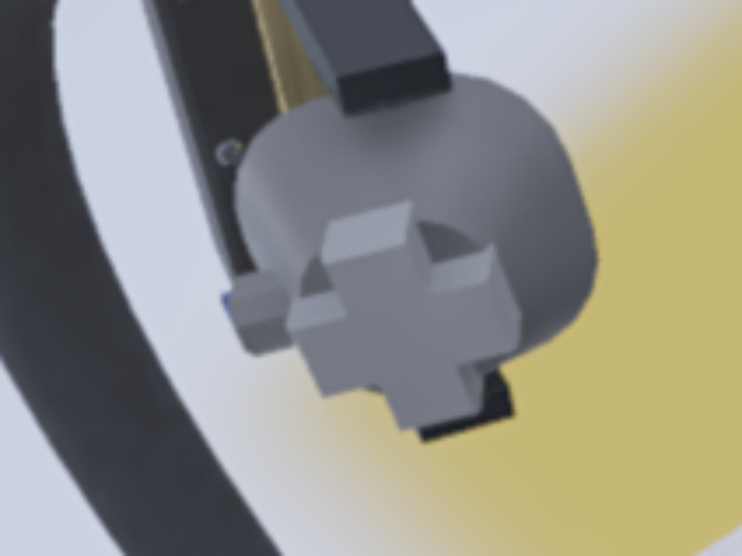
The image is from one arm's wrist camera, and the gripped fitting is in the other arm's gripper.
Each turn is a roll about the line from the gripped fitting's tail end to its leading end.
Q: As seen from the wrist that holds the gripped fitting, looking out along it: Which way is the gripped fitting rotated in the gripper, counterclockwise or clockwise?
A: Clockwise
